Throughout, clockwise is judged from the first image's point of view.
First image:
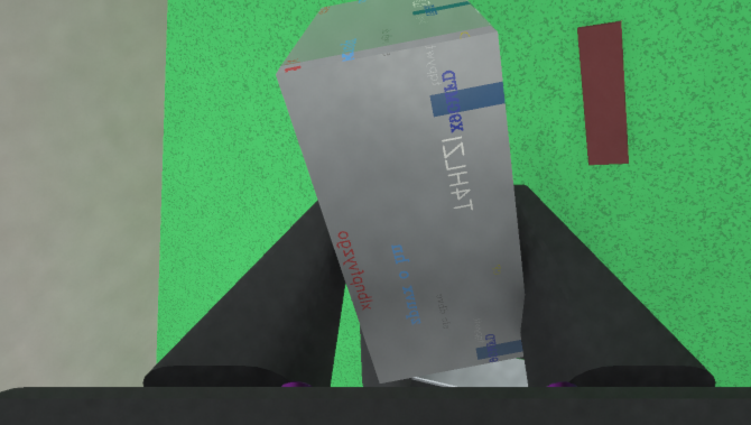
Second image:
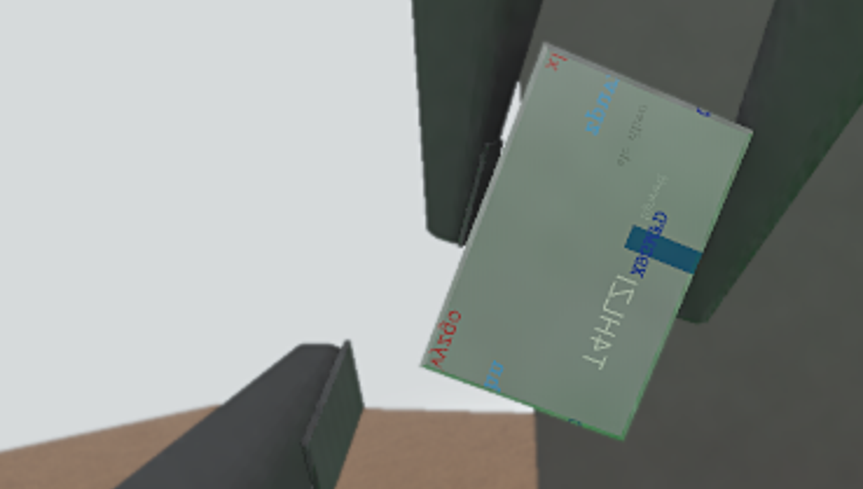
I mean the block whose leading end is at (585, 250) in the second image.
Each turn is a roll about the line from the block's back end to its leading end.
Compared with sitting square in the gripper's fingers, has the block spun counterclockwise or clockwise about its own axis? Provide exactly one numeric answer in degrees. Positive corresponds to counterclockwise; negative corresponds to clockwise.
+5
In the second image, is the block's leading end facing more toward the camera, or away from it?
Toward
